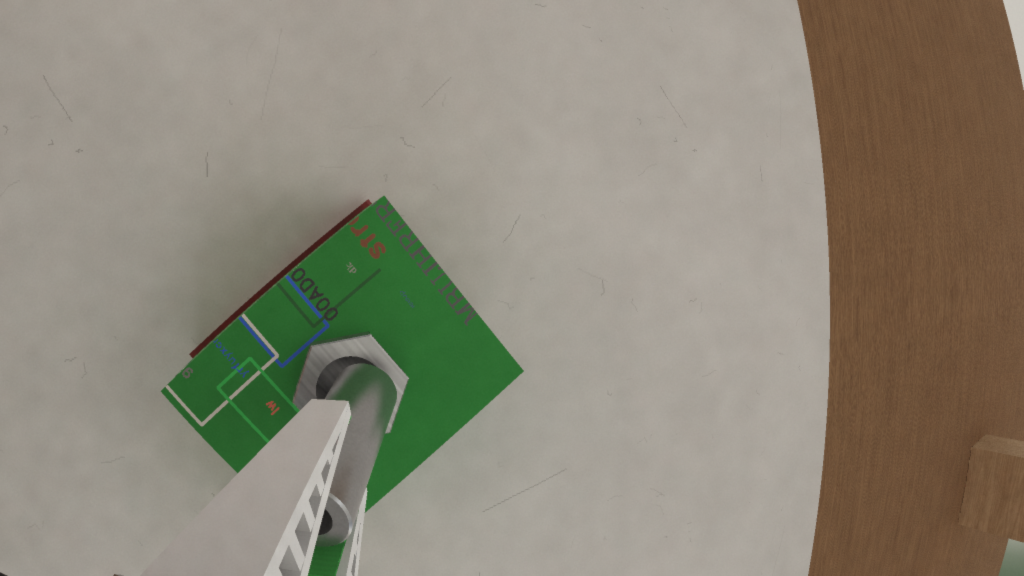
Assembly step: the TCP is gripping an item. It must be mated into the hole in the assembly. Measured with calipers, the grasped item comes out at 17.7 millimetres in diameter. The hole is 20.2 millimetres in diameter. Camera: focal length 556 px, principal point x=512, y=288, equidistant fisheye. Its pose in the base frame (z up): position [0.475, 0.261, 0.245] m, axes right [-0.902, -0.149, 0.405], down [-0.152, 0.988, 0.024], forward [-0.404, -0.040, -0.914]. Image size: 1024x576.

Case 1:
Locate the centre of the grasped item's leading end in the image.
x=365, y=392

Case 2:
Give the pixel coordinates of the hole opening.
x=351, y=391

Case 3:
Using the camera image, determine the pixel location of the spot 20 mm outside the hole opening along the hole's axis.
x=357, y=411

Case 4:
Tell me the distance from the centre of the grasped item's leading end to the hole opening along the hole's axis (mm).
4.2

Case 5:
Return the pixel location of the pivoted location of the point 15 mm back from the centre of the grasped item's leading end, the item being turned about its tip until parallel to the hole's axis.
x=372, y=406

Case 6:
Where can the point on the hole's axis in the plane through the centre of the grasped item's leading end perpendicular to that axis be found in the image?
x=352, y=394

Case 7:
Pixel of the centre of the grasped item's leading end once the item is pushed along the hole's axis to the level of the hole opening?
x=364, y=388

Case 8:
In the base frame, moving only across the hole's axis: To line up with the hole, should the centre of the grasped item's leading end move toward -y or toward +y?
+y

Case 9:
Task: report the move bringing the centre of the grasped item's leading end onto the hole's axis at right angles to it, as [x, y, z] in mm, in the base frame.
[3.6, 1.3, -0.2]

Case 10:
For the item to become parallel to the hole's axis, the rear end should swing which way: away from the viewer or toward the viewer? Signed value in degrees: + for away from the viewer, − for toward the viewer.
-10

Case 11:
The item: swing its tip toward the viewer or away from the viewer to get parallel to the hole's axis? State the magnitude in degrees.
10° away

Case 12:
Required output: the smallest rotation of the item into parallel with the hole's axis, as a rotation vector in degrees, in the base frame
[19, -17, 0]

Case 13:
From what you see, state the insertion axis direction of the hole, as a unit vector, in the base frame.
[-0.05, -0.05, -1.00]

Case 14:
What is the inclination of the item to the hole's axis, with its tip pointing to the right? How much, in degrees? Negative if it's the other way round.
24

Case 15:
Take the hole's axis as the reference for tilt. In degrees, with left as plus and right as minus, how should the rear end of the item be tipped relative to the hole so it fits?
-24°

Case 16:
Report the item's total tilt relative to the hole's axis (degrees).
26
